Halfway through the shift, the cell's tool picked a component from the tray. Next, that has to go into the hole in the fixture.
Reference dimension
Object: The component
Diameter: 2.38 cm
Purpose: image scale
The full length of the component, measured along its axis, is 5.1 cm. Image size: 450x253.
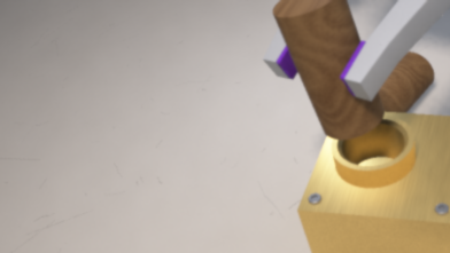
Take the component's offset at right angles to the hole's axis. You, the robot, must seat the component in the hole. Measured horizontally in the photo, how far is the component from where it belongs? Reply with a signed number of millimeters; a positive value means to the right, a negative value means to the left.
-5.6 mm
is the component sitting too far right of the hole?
no
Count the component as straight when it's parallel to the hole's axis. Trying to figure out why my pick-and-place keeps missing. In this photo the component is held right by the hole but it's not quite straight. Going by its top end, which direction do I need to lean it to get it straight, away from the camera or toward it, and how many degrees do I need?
Toward the camera, 5°
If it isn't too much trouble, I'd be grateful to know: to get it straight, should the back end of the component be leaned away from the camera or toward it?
Toward
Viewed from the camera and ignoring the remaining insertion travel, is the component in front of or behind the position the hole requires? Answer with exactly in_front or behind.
behind
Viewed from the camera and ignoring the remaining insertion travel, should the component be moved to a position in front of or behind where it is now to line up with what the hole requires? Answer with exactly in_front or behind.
in_front
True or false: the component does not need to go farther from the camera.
True
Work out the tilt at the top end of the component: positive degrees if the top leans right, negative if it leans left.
-9°
